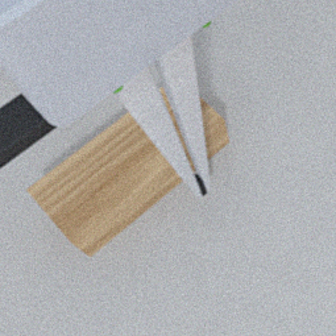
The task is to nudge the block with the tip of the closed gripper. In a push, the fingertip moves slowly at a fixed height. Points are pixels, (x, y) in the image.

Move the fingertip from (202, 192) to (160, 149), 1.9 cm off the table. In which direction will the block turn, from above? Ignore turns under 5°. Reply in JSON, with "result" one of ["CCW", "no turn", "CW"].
{"result": "CCW"}
